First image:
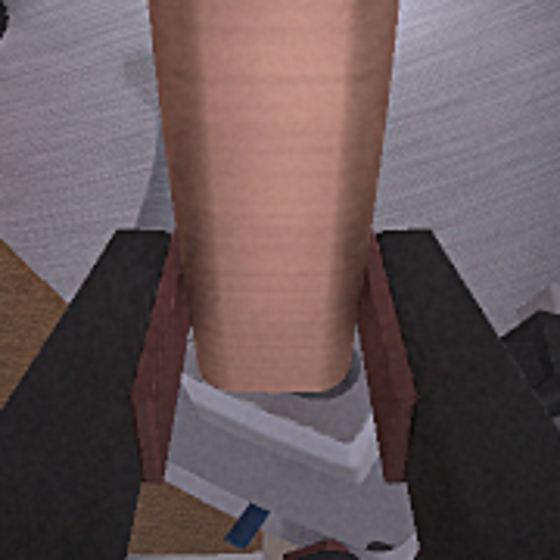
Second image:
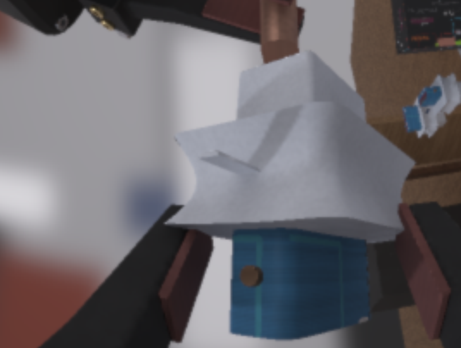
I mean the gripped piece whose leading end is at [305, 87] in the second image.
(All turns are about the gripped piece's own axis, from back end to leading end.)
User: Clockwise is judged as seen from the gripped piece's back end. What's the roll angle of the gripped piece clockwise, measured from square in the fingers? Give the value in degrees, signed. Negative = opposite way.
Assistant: -30
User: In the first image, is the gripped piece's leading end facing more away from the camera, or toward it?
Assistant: Toward
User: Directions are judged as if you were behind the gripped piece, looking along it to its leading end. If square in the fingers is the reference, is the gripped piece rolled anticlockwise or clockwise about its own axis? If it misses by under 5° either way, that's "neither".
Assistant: Anticlockwise
